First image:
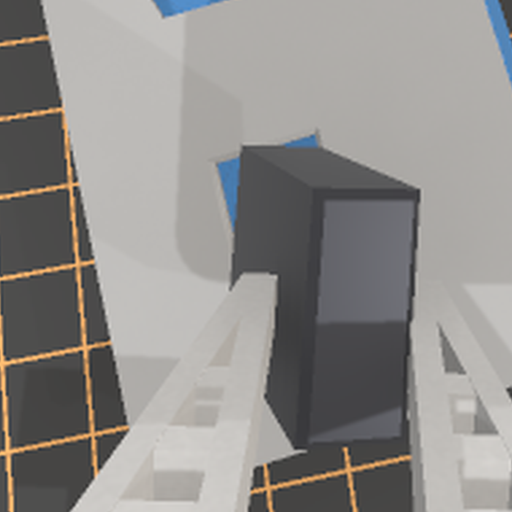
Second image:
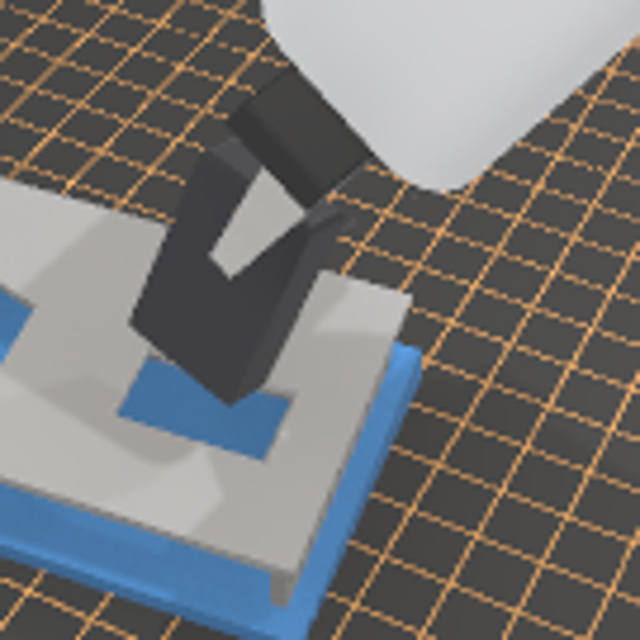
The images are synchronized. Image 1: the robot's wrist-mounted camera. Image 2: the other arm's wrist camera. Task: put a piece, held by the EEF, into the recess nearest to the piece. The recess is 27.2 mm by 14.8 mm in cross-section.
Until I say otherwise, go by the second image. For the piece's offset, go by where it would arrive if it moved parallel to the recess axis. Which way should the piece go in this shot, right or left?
It should go right.
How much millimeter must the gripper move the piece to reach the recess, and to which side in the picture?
1.5 mm to the right
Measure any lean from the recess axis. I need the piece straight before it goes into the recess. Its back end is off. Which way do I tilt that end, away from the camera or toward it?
Toward the camera.
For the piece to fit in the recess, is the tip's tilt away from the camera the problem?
No
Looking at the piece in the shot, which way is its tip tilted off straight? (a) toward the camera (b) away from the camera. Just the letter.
a
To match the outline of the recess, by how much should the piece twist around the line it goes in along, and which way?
Anticlockwise, 19°.
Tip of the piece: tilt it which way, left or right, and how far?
20° to the right
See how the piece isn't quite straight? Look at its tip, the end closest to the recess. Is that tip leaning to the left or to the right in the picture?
Left
